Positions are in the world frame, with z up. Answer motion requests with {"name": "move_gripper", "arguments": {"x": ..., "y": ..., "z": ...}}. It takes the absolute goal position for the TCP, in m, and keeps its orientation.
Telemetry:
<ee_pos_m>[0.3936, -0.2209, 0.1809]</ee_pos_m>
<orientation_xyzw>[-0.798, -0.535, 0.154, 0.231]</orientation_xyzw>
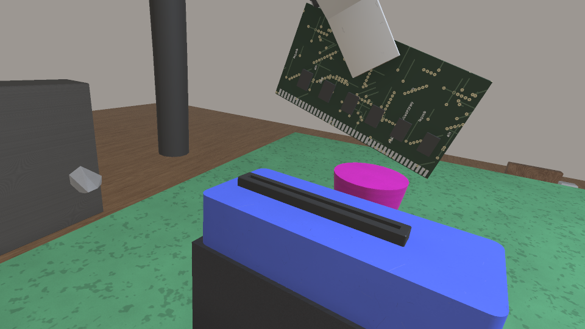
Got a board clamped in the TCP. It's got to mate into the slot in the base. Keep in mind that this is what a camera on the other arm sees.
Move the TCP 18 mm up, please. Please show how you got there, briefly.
Now at [0.3936, -0.2209, 0.1809]
Move by [0.0000, 0.0000, 0.0180]
x: 0.3936 + 0.0000 = 0.3936
y: -0.2209 + 0.0000 = -0.2209
z: 0.1809 + 0.0180 = 0.1989
Answer: {"name": "move_gripper", "arguments": {"x": 0.3936, "y": -0.2209, "z": 0.1989}}
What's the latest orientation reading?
[-0.798, -0.535, 0.154, 0.231]
